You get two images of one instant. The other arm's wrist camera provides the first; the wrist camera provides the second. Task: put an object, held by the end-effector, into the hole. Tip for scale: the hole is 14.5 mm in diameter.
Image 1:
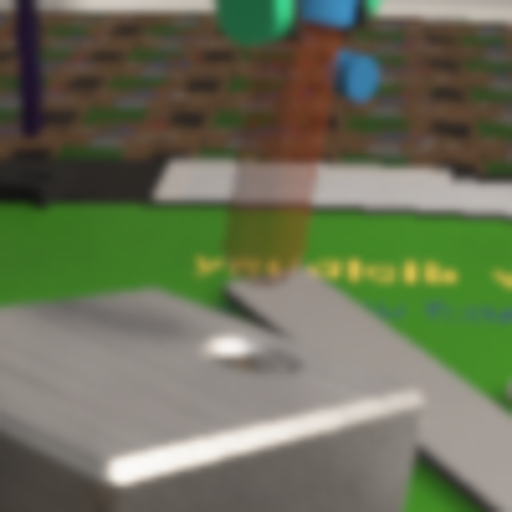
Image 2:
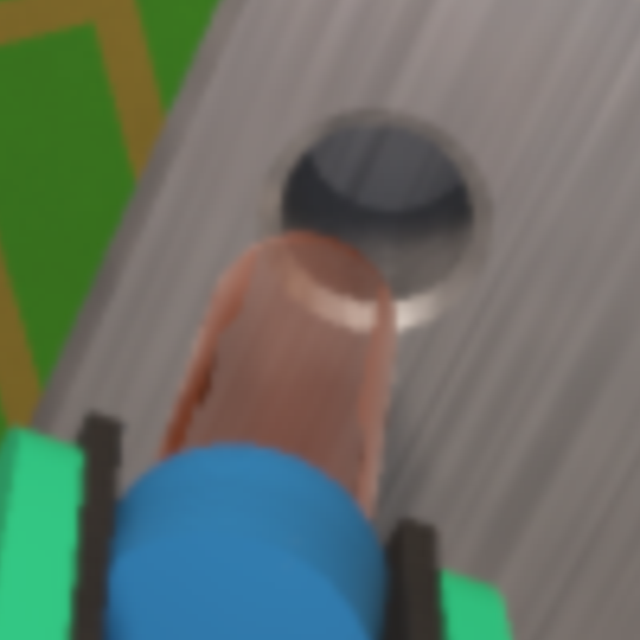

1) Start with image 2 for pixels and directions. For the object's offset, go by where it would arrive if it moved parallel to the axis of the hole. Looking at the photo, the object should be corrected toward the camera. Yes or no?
Yes

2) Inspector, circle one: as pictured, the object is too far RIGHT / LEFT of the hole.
Left

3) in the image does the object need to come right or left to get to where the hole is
right
